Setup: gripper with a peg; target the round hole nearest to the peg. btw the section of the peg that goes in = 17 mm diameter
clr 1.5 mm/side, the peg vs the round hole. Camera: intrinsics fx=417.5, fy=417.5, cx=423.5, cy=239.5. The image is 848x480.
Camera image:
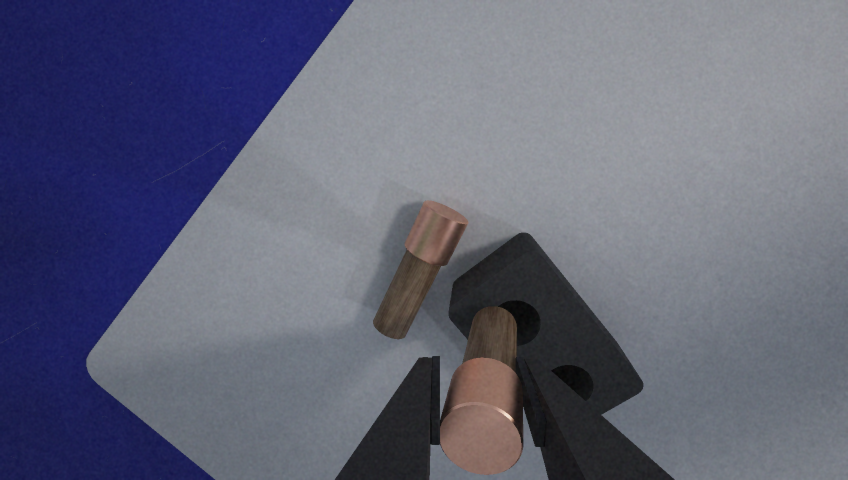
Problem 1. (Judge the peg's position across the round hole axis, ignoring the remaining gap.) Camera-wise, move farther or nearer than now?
Farther

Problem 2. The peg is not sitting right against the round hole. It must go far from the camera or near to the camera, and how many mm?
Far from the camera, by 3.0 mm.

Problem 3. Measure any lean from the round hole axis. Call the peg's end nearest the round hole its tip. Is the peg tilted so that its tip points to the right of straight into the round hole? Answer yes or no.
yes

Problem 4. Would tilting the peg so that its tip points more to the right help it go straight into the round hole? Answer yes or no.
no

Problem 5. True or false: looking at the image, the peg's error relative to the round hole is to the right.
False
